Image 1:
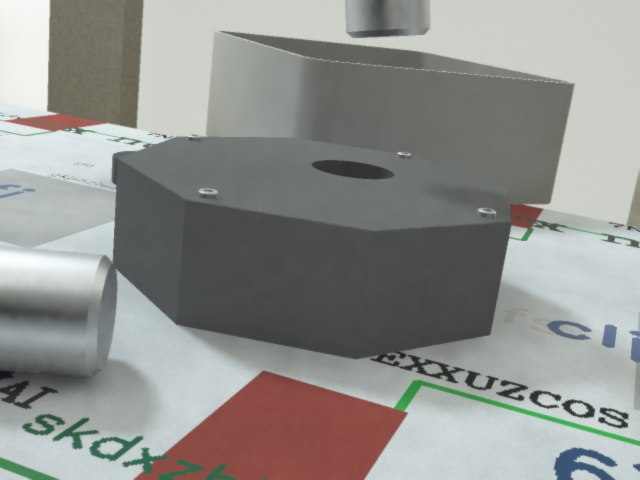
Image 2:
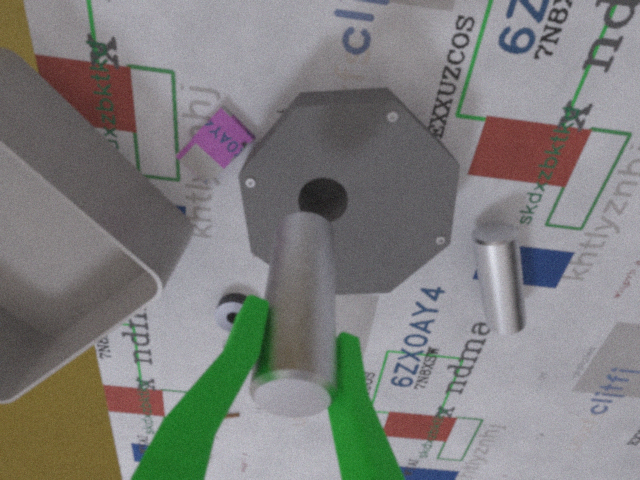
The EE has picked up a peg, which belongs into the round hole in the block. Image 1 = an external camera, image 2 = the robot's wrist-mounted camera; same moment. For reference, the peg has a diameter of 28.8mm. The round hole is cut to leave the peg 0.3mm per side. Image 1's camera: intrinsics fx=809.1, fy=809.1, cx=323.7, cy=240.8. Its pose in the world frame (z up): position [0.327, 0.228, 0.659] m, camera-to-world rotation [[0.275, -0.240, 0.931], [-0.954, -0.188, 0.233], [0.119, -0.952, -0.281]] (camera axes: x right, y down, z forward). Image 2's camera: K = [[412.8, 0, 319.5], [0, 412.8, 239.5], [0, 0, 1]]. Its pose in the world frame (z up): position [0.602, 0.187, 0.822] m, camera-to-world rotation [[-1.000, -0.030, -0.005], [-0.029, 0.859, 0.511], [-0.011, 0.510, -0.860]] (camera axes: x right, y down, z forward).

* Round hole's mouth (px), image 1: [352, 169]
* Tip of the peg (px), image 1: [388, 36]
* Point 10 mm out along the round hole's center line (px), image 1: [356, 141]
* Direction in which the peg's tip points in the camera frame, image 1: [0.05, 0.97, 0.23]
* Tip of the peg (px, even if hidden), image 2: [305, 233]
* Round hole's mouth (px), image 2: [323, 201]
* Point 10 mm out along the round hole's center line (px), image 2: [323, 208]
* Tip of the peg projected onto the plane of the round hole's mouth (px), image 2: [308, 193]
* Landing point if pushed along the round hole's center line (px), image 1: [370, 167]

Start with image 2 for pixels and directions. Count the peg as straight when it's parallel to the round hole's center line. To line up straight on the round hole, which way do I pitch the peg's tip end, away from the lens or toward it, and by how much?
Away from the lens, 10°

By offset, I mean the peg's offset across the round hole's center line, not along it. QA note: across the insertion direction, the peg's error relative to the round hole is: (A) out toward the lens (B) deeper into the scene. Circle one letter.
A

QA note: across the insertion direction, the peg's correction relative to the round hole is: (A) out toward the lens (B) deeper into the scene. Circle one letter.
B

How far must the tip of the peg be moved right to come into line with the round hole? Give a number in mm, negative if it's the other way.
9

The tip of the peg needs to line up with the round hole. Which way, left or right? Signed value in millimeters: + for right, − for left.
9

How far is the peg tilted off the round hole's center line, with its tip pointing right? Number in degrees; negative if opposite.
0

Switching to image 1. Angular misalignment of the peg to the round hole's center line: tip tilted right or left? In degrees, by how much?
10° right

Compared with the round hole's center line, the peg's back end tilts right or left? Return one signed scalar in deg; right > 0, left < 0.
-10
